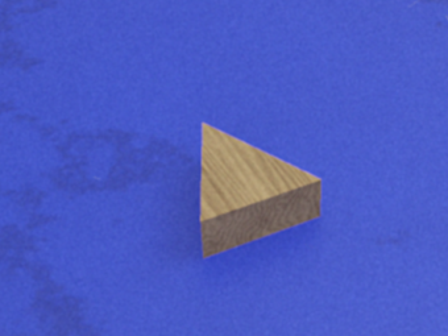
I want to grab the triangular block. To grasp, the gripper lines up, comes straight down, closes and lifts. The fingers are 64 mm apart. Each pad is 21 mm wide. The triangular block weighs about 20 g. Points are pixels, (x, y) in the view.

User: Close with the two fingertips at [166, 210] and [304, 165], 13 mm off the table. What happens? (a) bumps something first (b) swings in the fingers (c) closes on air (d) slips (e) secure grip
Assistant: e
